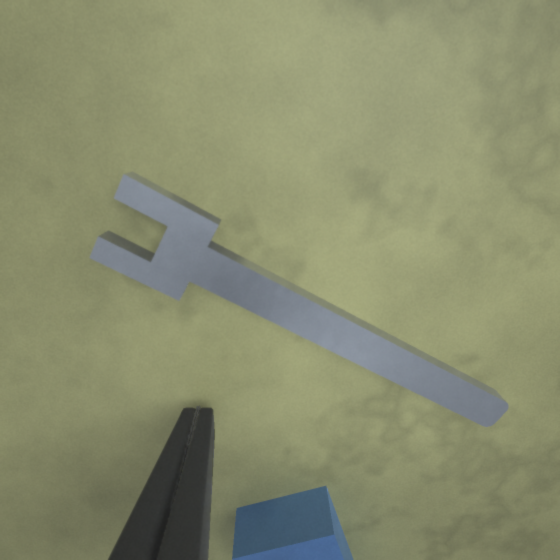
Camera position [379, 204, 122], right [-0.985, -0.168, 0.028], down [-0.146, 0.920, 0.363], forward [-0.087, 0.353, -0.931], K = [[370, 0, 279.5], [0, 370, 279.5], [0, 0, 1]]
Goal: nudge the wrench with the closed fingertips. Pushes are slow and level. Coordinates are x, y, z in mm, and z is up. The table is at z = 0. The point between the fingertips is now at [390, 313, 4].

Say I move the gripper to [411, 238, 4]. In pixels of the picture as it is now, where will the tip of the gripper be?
[154, 229]

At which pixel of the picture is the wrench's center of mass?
[308, 315]

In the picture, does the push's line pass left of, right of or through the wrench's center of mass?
Left of it

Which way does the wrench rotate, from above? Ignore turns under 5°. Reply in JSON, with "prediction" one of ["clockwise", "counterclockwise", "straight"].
{"prediction": "clockwise"}
